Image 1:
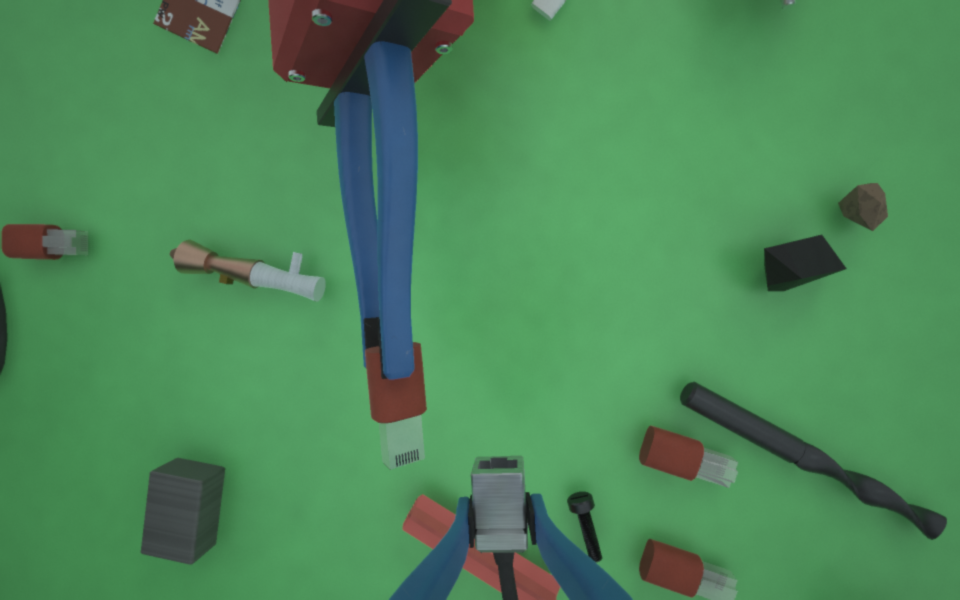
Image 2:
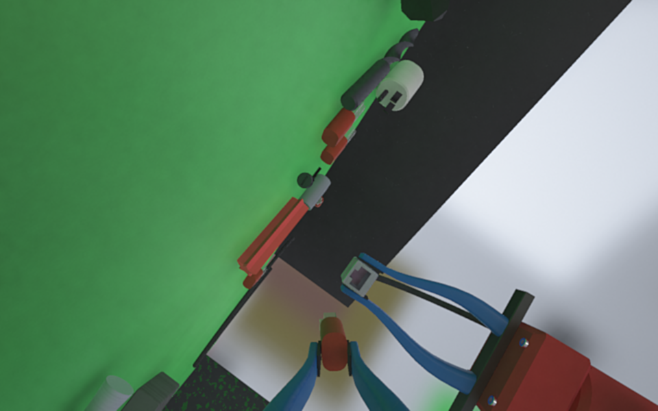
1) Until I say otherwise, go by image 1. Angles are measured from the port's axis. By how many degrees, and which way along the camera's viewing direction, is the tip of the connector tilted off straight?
5° away from the camera
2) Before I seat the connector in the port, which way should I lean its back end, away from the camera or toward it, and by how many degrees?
Away from the camera, by 5 degrees.
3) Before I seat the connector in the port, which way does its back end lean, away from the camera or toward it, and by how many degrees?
Toward the camera, by 5 degrees.
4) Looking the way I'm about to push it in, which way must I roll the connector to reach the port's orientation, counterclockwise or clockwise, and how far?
Clockwise, 37°.
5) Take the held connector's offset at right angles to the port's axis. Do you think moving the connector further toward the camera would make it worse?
No
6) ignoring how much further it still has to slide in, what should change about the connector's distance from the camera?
make it closer
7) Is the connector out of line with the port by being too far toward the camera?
No
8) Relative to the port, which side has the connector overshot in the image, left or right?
Left
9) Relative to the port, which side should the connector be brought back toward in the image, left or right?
Right
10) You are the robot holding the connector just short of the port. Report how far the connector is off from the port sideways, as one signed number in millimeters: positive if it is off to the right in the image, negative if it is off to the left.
-29.0 mm
